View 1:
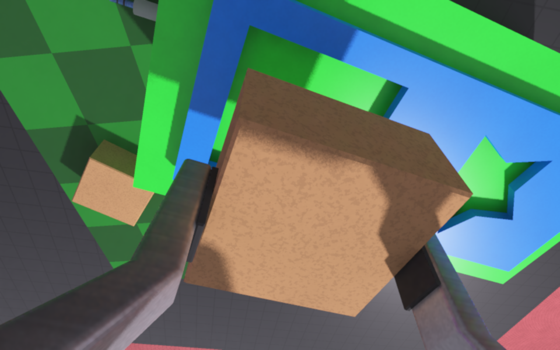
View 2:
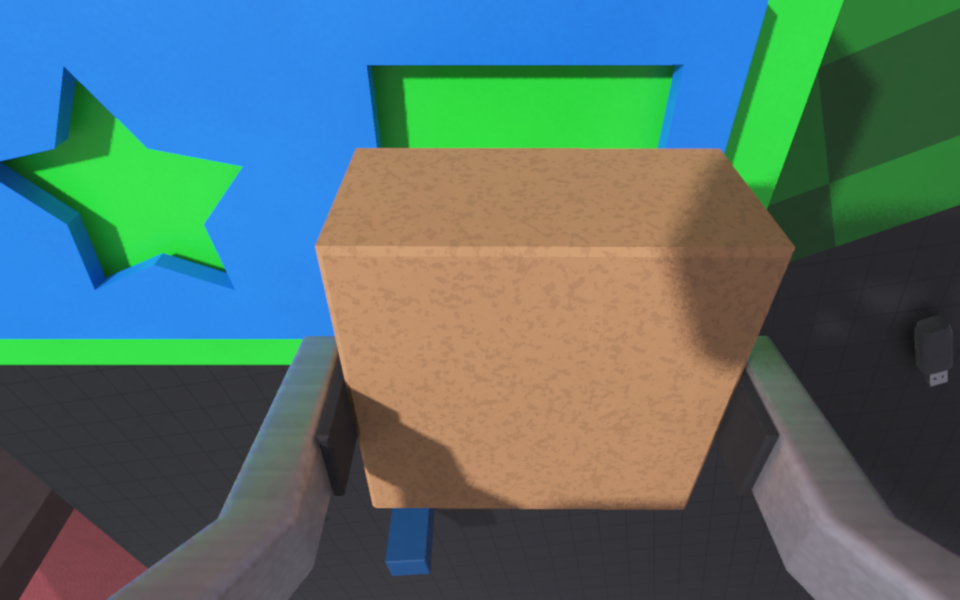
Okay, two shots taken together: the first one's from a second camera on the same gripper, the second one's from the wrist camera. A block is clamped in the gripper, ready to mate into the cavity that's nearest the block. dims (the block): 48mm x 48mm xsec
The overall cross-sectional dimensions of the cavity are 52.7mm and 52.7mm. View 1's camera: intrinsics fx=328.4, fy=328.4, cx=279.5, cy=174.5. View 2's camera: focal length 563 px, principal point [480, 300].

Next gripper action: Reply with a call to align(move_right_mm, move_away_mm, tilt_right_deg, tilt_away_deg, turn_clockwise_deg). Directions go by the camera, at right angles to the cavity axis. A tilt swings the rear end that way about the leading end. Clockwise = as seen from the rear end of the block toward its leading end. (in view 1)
align(0.0, 0.3, 0, 0, 0)
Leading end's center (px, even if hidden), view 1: [304, 176]
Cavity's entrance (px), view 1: [299, 130]
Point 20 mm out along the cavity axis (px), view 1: [303, 164]
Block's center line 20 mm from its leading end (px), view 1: [310, 229]
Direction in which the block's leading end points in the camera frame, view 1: [-0.01, -0.61, 0.79]
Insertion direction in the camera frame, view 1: [-0.01, -0.61, 0.80]
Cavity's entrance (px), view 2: [518, 204]
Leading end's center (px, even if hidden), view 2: [527, 288]
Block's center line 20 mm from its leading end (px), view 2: [536, 380]
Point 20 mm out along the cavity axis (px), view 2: [524, 264]
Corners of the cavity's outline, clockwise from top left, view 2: [366, 65], [684, 64], [630, 307], [396, 307]
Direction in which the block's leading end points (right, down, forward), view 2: [0.01, -0.63, 0.77]
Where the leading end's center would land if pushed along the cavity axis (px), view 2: [519, 205]
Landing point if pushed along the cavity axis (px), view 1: [299, 130]

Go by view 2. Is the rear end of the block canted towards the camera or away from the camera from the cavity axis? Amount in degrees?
0°

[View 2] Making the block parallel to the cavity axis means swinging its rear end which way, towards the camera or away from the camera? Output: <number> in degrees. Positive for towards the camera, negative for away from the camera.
0
